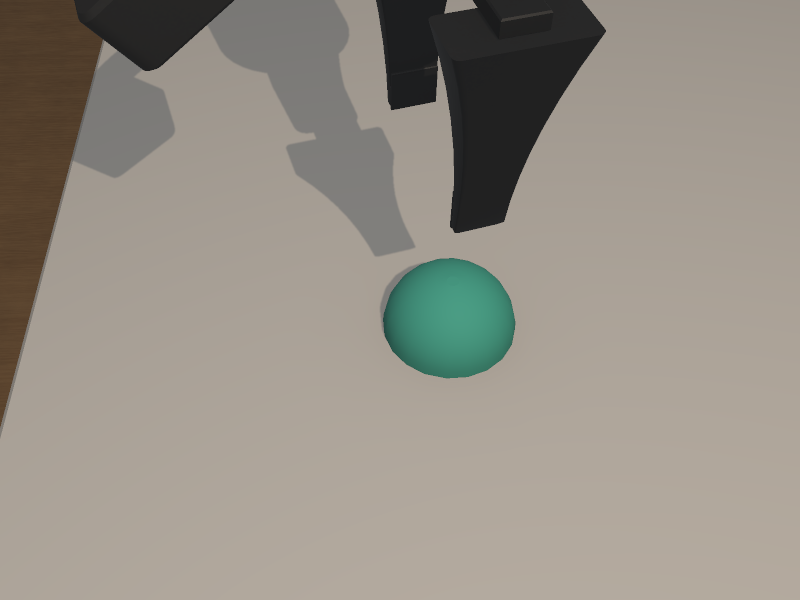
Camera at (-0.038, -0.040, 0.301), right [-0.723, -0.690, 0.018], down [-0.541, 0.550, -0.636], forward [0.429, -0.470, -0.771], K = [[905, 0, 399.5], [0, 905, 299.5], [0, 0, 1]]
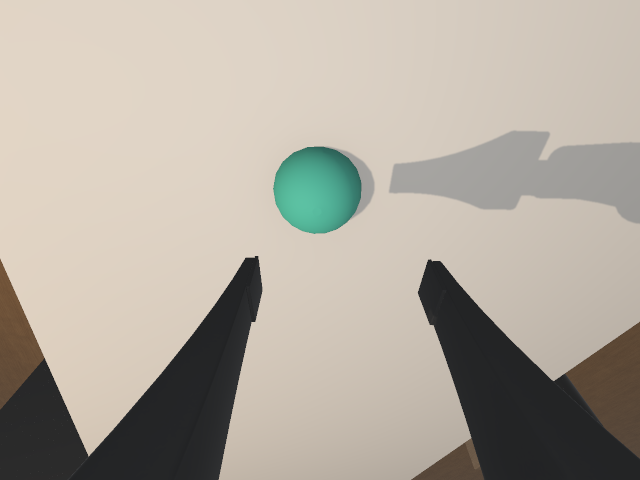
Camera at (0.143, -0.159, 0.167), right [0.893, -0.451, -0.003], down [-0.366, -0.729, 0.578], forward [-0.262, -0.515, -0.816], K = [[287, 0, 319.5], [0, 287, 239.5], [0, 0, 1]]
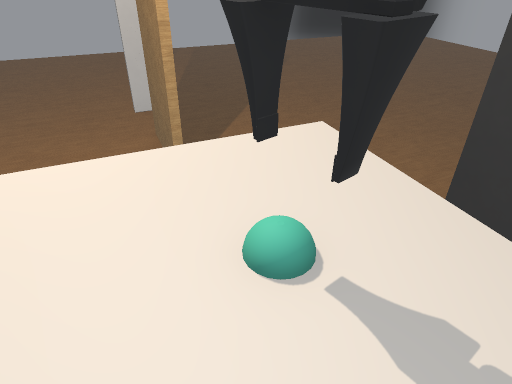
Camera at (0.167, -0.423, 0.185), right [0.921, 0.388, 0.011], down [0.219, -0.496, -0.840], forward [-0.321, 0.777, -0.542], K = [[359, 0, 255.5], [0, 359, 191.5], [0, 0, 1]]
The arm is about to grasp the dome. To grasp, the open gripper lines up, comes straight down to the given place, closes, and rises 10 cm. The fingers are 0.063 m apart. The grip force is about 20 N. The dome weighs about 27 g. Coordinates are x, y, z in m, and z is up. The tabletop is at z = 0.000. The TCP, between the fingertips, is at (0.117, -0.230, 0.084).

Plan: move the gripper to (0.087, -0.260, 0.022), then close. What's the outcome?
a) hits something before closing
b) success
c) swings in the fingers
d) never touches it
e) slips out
d
